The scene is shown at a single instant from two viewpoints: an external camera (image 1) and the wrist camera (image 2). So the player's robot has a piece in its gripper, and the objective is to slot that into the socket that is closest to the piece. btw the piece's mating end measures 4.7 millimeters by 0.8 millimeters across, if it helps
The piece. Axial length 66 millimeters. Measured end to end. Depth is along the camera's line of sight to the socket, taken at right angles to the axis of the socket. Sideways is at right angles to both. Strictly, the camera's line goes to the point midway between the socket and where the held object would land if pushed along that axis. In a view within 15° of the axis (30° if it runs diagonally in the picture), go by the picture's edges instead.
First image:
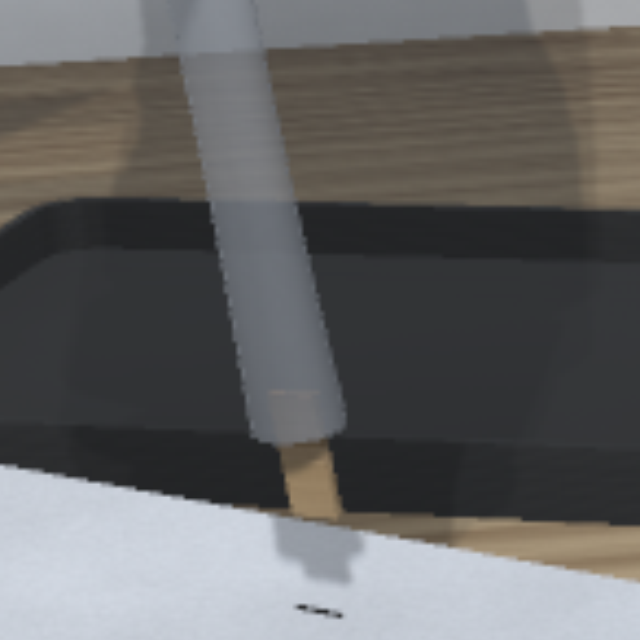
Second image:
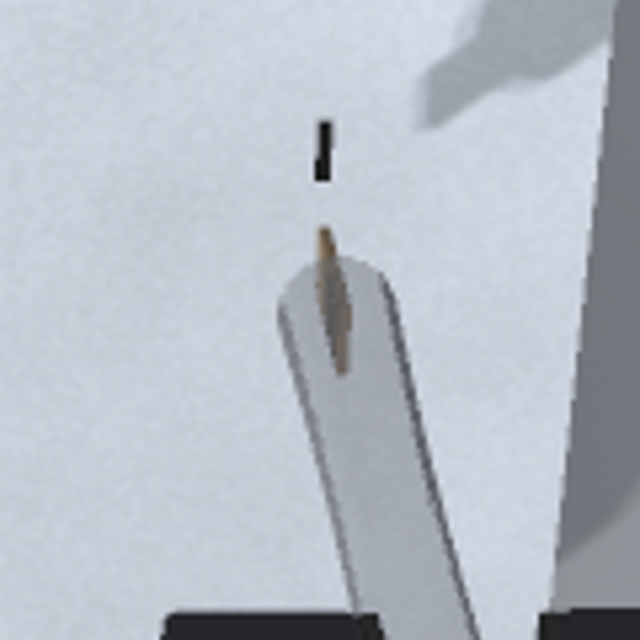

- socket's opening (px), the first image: (319,611)

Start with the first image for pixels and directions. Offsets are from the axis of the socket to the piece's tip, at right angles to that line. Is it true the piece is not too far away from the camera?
Yes

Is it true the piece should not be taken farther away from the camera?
No
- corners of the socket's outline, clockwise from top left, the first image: (293,608), (300,604), (346,614), (339,618)
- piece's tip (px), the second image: (322,256)
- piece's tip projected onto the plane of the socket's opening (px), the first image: (325,623)

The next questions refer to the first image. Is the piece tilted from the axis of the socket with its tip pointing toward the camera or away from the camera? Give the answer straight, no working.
away

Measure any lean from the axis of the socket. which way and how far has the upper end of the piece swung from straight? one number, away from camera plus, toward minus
-2°
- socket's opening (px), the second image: (324,150)
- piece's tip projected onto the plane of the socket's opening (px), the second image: (291,177)

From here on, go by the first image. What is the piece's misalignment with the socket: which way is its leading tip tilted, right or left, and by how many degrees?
Right, 7 degrees

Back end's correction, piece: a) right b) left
a
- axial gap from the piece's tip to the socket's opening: 10 mm
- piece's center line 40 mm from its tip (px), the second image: (411,613)
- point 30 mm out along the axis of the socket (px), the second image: (434,412)
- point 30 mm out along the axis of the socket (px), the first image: (296,275)
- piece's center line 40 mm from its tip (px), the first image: (219,44)
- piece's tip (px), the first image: (317,515)

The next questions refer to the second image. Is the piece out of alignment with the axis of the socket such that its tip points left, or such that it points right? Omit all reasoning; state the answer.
right

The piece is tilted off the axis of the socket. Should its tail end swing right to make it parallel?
yes
